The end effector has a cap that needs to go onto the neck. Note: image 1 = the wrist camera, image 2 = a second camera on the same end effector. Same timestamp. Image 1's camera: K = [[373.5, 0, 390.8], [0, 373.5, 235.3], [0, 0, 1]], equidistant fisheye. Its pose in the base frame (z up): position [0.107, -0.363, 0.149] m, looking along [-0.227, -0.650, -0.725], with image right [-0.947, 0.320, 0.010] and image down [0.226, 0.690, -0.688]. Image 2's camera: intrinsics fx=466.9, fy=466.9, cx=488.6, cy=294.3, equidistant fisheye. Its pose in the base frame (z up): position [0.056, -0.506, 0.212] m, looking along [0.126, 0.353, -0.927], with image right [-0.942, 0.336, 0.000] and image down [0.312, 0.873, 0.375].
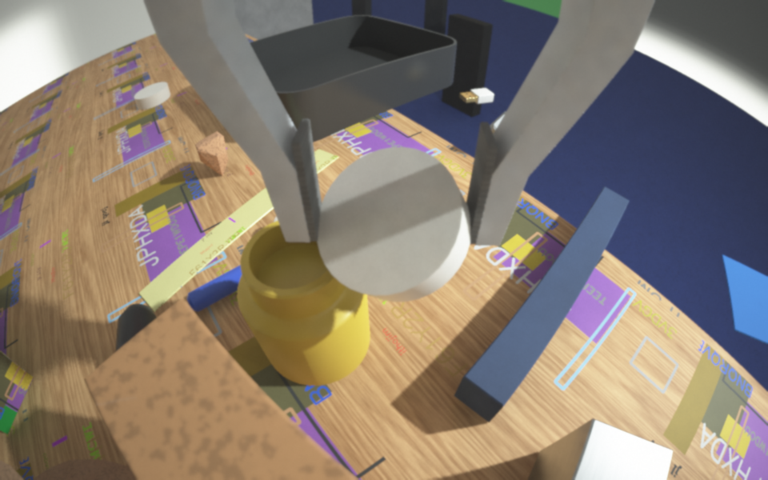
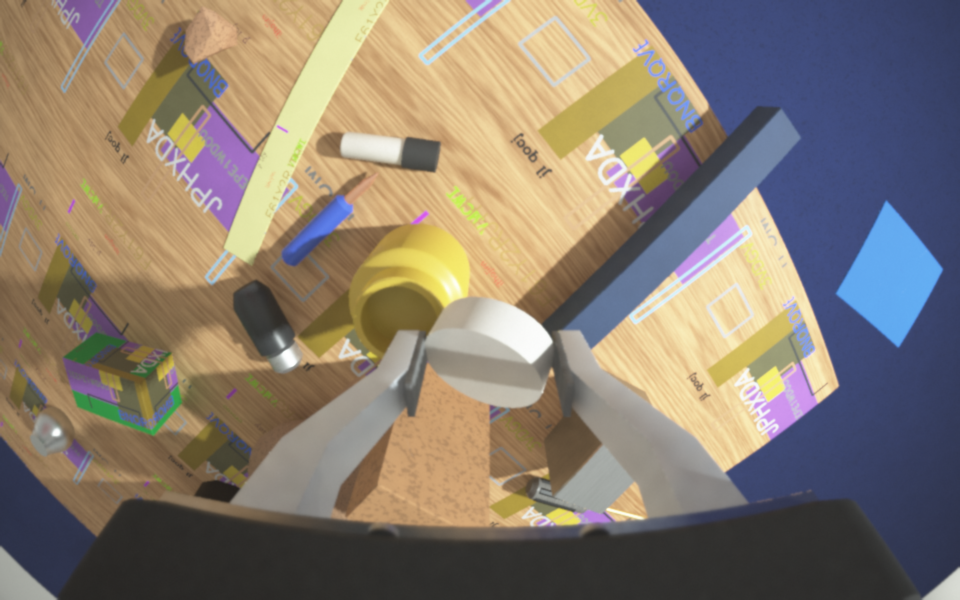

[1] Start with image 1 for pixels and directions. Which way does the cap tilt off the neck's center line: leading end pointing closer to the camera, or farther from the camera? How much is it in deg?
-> farther, 22°

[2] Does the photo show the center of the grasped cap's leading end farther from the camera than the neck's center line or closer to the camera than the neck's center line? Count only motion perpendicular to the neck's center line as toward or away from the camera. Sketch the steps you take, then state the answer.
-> Image 1: leading end at [401, 231], neck at [291, 252]
Image 2: leading end at [496, 339], neck at [398, 323]
Let g be the gap along the axis, d the offset away from image 1's camera, and s the offset to the right in image 1
s ≈ 35.3 mm
In image 1 it looks -3.0 mm out along the axis: 0.68 g + 0.72 d - 0.15 s = -3.0
In image 2 it looks -7.3 mm out along the axis: 0.46 g - 0.72 d - 0.52 s = -7.3
Solving: g = 11.7 mm, d = -7.9 mm
So: closer

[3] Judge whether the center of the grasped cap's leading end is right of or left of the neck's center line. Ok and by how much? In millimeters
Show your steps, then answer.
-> Leading end at [401, 231], neck at [291, 252]
Gap along the axis ≈ 11.5 mm
Pushed straight on, it lands at [400, 256]
Its miss has a component of 108.8 px right
Scale that way ≈ 3.08 px/mm
Offset = 108.8 / 3.08 = 35.3 mm
So: right, 35.3 mm

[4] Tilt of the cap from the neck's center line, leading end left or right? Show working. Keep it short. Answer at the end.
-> Leading end at [401, 231]
10 mm back along its center line: [389, 221]
If it were straight, that would be at [402, 207]
The difference has a component of 15.6 px left
At about 3.57 px/mm, that's 15.6 / 3.57 = 4.4 mm
Its rear end leans asin(4.4 / 10) = 26° that way, so its leading end points right
So: right
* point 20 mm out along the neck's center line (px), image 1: [279, 207]
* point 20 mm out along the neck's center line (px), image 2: [388, 348]
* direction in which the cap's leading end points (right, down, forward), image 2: [0.37, -0.69, 0.62]
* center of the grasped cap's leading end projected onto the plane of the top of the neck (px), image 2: [496, 325]

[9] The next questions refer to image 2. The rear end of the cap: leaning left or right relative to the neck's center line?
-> left

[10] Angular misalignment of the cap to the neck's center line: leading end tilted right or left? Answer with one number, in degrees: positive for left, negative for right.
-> -16
